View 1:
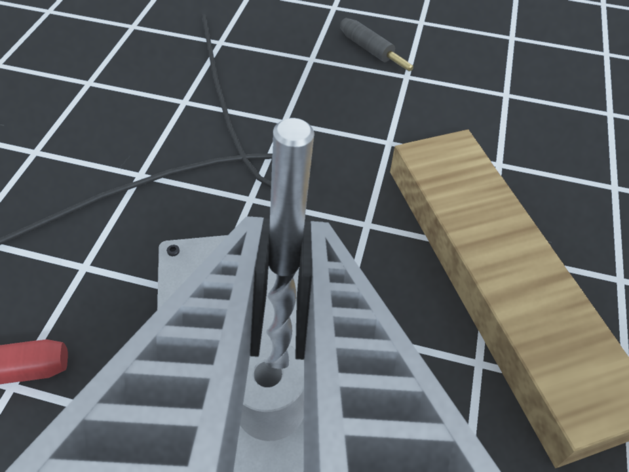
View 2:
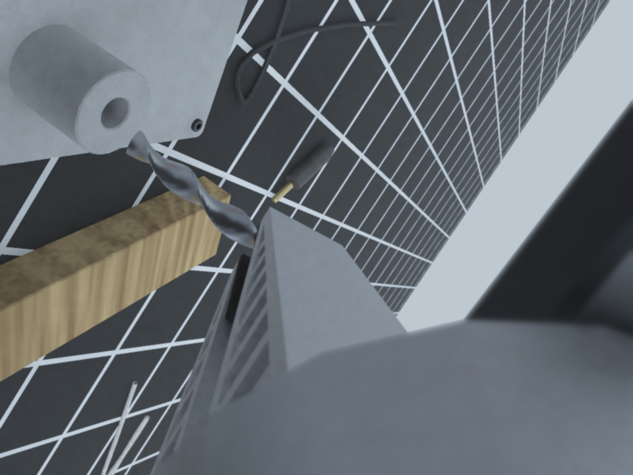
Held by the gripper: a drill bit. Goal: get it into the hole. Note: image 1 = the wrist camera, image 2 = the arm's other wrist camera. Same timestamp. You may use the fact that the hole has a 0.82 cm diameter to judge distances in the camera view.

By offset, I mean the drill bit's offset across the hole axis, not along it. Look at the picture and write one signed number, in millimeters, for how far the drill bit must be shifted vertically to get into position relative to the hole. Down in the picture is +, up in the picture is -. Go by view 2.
-2.9 mm
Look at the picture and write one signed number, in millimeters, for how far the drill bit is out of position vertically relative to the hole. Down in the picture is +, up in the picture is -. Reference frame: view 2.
+2.9 mm
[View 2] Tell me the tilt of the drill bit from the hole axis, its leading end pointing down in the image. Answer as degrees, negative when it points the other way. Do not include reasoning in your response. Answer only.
-2.8
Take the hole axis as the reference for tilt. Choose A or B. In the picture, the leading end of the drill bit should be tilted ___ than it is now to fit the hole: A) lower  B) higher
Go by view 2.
A
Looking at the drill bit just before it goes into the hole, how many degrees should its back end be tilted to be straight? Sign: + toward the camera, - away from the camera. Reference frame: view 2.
+1.6°
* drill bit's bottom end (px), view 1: (276, 363)
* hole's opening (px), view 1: (267, 373)
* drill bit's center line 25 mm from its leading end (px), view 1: (280, 317)
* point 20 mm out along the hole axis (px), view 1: (265, 340)
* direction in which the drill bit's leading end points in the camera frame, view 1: [-0.08, 0.61, 0.78]
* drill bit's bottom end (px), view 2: (134, 142)
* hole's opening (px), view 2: (116, 113)
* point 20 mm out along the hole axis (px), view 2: (175, 156)
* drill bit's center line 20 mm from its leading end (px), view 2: (194, 190)
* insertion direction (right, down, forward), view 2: [-0.78, -0.54, 0.30]
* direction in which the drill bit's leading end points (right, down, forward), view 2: [-0.76, -0.59, 0.28]
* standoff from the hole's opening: 8.8 mm
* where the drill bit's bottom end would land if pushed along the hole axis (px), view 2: (108, 124)
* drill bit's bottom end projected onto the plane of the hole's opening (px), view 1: (277, 377)
